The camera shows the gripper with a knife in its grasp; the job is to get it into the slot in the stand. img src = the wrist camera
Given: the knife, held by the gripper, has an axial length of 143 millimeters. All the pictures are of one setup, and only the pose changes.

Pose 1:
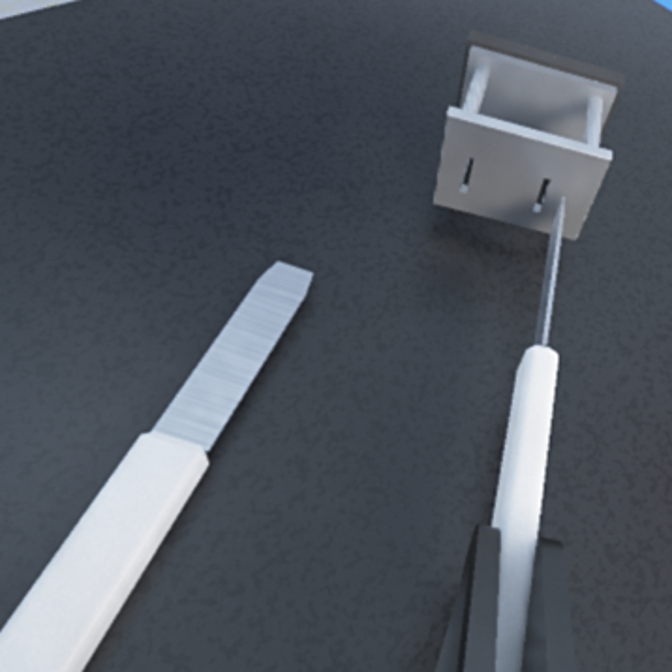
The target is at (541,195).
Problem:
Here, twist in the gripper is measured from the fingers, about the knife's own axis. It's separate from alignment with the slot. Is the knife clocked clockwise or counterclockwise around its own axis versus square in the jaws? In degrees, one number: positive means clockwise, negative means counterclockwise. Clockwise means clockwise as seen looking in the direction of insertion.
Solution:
0

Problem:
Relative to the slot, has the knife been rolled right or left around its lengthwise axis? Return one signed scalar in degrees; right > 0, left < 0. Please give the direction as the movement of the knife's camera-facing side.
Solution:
0

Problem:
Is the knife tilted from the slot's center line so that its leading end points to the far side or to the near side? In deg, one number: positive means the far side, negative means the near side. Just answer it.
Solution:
0

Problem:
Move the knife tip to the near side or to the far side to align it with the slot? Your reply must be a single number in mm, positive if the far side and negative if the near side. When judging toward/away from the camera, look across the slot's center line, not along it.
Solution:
-3.3

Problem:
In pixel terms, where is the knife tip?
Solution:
(559,208)

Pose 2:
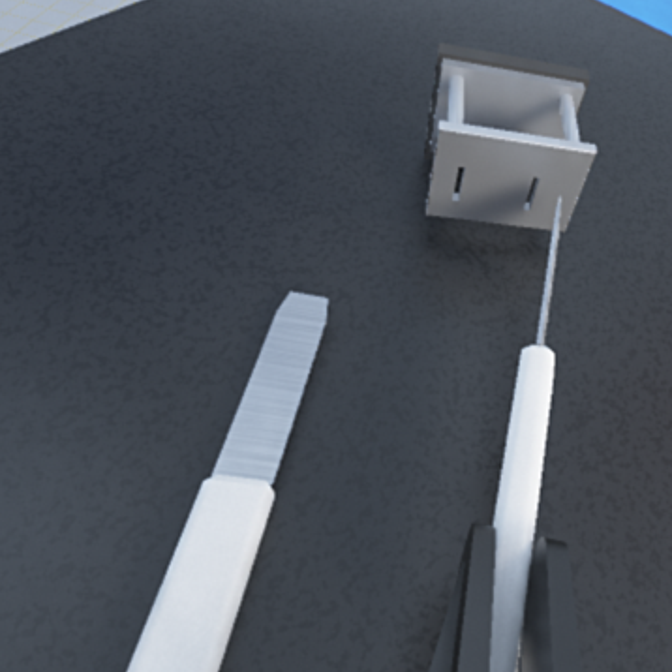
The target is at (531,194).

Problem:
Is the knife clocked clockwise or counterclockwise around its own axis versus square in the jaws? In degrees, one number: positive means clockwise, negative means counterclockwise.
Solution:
-13

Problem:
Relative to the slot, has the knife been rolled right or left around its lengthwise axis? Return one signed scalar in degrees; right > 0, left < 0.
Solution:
-13

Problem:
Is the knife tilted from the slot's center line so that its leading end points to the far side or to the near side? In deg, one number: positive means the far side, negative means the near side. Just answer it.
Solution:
2

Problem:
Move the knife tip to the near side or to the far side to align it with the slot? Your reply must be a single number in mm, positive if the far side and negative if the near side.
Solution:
2.7

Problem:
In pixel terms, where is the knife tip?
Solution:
(559,208)

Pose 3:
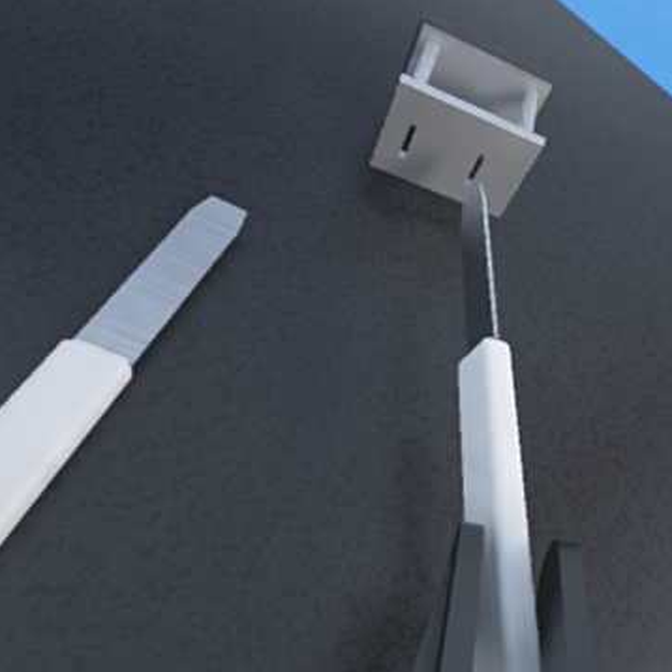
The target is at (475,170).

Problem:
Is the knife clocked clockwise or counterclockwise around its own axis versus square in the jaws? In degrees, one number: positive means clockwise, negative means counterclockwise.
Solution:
20

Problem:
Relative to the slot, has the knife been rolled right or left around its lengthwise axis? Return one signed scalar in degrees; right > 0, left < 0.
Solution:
8

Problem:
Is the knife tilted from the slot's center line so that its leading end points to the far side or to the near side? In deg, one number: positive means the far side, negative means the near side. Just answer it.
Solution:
-2

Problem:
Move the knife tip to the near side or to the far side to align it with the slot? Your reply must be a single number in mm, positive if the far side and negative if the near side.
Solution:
7.3

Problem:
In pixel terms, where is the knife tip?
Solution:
(471,194)
